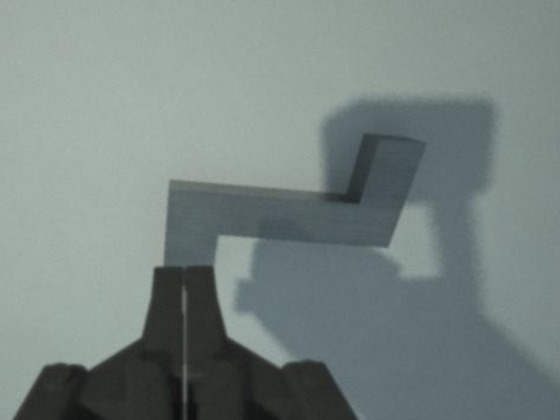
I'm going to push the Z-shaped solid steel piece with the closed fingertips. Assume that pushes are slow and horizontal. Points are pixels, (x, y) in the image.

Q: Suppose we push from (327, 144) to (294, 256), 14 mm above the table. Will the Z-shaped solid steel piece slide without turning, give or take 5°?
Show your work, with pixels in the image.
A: In the image, it goes mostly down.
The center of mass is at (279, 213). Projected to the push's height, it's at (281, 217).
The push's line passes right of the center of mass.
Pushing down, right of the center of mass, turns it clockwise.
Answer: No.
